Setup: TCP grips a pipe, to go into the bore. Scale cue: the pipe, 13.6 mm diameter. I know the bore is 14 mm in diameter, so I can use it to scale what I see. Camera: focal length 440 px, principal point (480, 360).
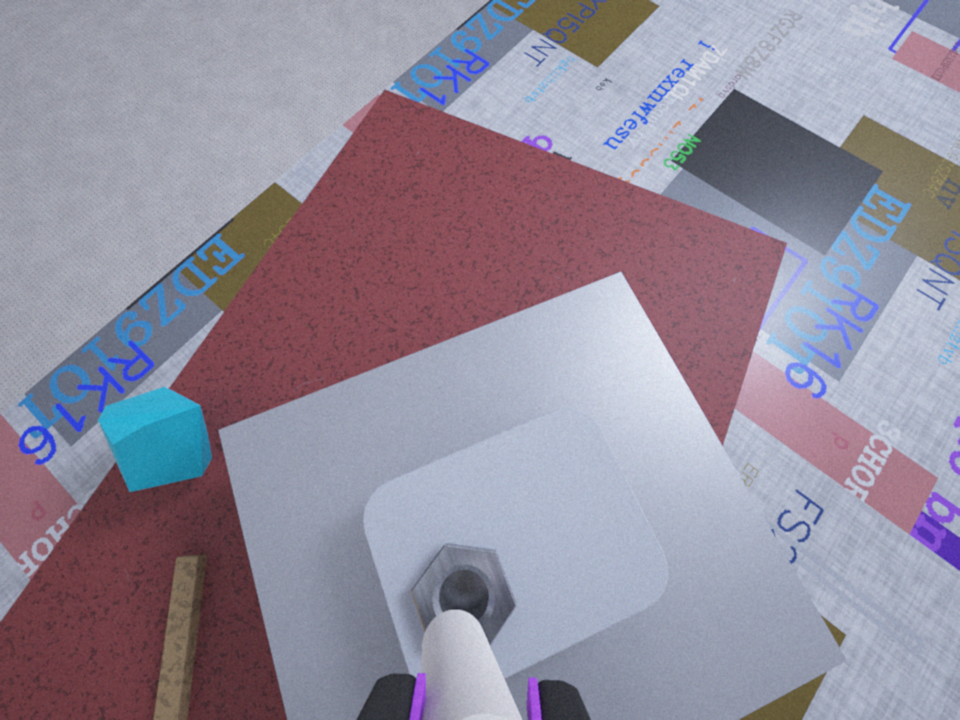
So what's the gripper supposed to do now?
Swing the pipe's back end 7° to the left, pivoting on its tip. Move the pipe 1.0 mm to the right and 4.0 mm toward the top of the picture. Then guide it straight in.
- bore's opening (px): (463, 598)
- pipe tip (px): (453, 645)
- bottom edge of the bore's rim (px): (463, 626)
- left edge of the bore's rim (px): (438, 598)
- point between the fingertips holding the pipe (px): (476, 688)
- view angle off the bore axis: 11°
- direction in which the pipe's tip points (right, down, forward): [-0.12, 0.30, 0.95]
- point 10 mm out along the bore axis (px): (462, 606)
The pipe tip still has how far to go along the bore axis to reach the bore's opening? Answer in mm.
Can't tell exactly when looking along the axis: roughly 24 to 39 mm. A side view would help.
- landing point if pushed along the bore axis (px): (459, 614)
